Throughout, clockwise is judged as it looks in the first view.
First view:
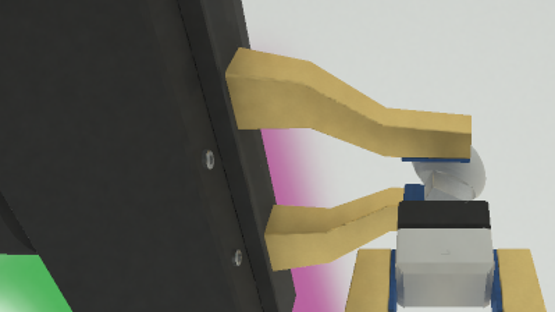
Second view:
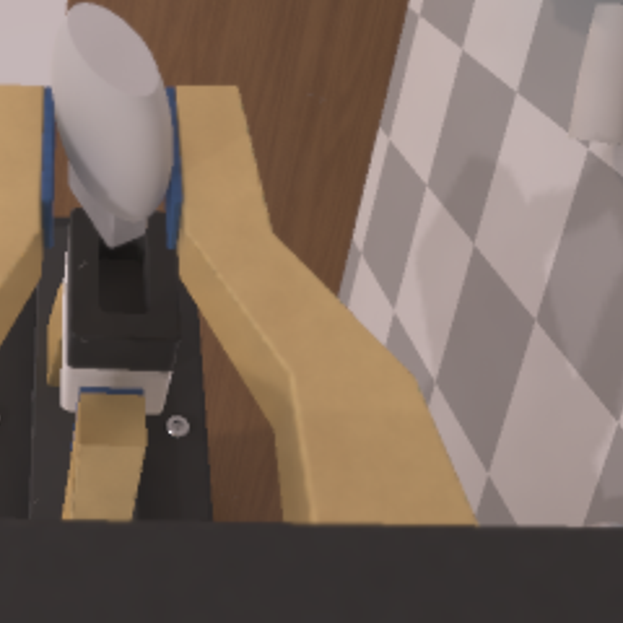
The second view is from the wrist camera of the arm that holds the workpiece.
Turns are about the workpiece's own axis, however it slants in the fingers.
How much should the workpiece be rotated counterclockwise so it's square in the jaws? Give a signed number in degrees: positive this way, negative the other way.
27
